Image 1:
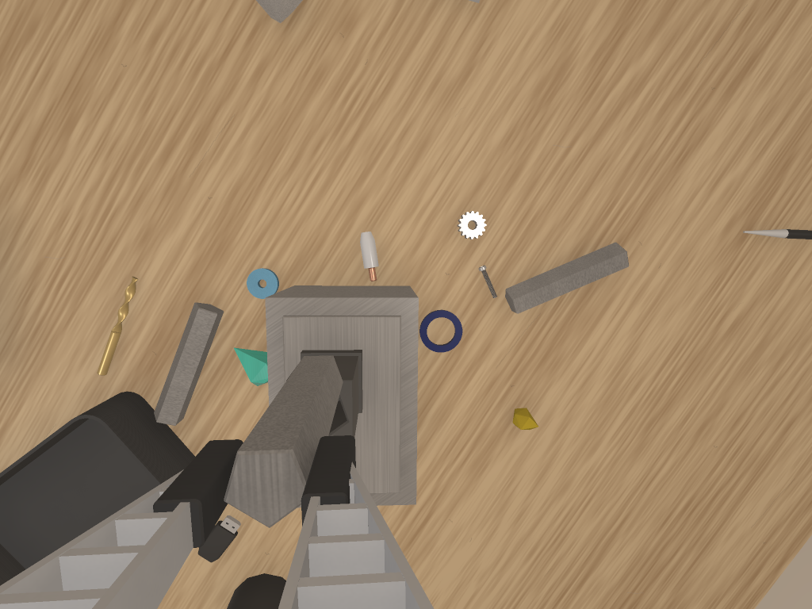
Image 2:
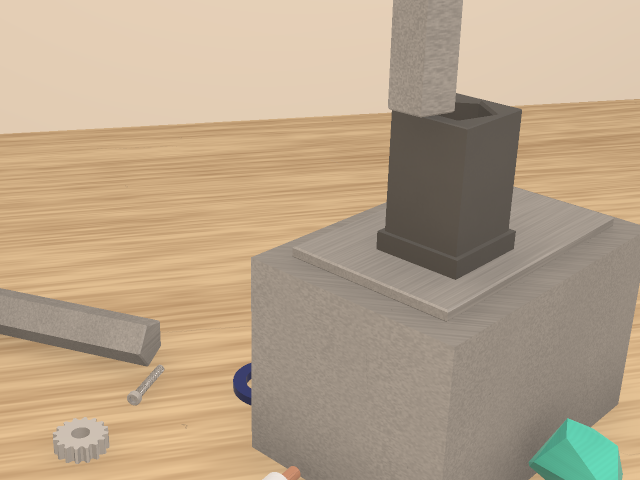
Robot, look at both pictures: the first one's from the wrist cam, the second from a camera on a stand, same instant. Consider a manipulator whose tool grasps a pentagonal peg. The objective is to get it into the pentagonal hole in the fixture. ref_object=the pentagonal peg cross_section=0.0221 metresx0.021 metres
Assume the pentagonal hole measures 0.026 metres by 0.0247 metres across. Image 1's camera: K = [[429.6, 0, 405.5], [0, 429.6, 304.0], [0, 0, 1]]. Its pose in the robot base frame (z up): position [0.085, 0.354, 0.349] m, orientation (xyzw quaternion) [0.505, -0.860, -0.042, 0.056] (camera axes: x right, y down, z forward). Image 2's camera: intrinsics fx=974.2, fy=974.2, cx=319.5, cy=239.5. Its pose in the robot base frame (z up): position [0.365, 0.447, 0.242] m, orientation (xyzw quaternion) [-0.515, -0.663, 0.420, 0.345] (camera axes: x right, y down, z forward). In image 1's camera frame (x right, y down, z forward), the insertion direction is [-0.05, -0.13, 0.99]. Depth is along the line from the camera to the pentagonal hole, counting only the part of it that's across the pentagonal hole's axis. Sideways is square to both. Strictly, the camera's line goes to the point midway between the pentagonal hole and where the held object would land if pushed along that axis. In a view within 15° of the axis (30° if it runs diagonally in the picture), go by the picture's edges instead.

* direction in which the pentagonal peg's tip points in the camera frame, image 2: [-0.02, 0.91, 0.40]
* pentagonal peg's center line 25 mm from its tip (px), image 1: (311, 392)
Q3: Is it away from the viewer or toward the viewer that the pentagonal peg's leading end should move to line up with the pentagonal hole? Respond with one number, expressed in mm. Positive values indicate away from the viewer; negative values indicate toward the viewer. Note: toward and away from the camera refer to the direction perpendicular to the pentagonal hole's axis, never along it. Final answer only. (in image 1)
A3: 19
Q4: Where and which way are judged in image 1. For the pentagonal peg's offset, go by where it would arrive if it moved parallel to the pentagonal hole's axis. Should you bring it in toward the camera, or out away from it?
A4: Out away from it
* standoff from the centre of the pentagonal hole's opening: 4 mm
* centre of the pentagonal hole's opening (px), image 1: (320, 413)
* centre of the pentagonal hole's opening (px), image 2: (457, 108)
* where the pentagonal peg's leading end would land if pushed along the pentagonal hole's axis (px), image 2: (420, 119)
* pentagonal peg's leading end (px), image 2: (421, 108)
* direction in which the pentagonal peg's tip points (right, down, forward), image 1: [-0.06, -0.13, 0.99]
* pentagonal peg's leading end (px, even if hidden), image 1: (319, 374)
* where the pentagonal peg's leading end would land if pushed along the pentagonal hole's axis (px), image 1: (320, 372)
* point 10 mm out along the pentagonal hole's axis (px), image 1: (317, 421)
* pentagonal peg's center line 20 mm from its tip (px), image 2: (424, 49)
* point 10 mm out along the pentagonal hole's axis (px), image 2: (459, 80)
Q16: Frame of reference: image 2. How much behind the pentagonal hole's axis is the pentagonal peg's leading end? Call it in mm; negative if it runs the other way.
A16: -17
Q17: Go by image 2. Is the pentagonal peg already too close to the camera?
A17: Yes
